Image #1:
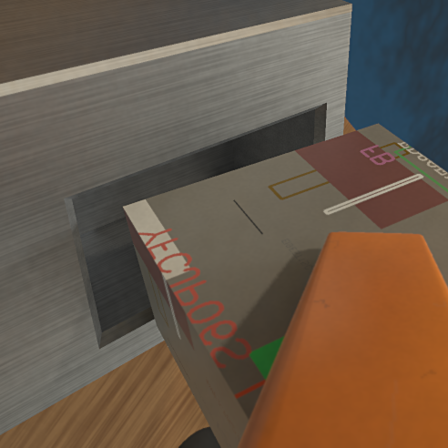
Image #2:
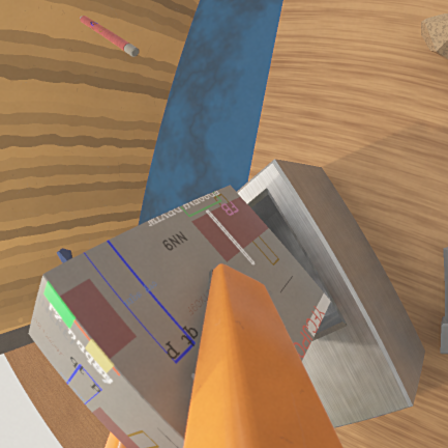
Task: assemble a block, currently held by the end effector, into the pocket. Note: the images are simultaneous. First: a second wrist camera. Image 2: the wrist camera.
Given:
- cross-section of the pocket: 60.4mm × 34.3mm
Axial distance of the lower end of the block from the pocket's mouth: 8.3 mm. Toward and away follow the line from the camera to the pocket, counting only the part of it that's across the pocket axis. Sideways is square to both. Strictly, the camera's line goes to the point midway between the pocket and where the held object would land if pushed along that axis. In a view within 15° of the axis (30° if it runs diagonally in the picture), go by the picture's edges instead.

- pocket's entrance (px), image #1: (221, 216)
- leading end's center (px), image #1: (270, 221)
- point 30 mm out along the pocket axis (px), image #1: (312, 282)
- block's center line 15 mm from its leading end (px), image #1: (302, 257)
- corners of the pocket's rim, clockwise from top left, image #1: (77, 203), (320, 112), (315, 225), (106, 337)
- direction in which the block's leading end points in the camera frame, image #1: [-0.56, -0.49, 0.66]
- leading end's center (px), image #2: (254, 265)
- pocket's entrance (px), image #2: (273, 276)
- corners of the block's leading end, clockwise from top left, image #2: (230, 184), (330, 300), (274, 334), (186, 234)
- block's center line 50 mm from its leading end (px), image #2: (183, 334)
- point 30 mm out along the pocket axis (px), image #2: (231, 295)
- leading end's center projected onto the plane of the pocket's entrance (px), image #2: (264, 261)
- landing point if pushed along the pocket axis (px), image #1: (247, 205)
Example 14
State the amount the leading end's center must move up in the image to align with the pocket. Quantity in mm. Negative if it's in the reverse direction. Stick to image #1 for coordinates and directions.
-5.5
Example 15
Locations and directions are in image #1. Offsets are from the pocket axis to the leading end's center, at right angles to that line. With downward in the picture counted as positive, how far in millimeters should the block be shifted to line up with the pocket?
+5.5 mm
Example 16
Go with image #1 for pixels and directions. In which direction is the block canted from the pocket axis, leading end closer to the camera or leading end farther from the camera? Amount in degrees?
farther, 9°
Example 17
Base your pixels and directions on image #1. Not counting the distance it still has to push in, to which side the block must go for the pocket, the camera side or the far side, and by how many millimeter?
To the camera side, 4.8 mm.
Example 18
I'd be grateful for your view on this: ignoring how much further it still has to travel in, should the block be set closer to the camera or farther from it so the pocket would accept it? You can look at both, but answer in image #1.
closer
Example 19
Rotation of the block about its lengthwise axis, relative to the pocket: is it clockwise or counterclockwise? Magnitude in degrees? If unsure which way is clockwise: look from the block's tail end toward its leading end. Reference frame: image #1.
counterclockwise, 5°
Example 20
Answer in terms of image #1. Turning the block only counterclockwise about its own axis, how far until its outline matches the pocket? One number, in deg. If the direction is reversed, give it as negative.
-5
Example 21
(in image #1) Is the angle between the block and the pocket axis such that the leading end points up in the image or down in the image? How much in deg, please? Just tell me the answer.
up, 10°
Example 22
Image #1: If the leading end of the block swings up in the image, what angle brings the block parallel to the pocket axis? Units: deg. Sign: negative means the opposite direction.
-10
